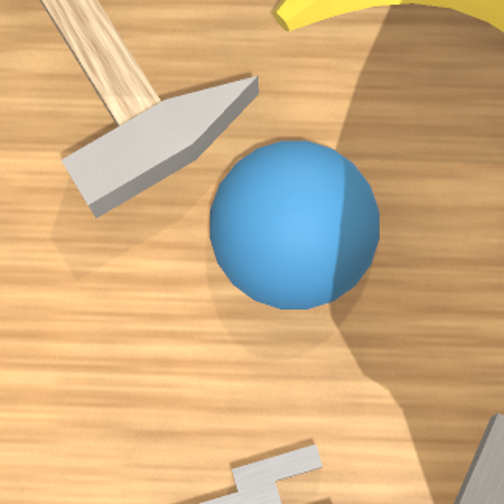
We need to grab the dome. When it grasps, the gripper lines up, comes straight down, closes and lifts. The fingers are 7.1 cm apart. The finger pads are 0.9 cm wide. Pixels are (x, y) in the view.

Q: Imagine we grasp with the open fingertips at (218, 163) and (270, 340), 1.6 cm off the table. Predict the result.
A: It slips out as the fingers close.
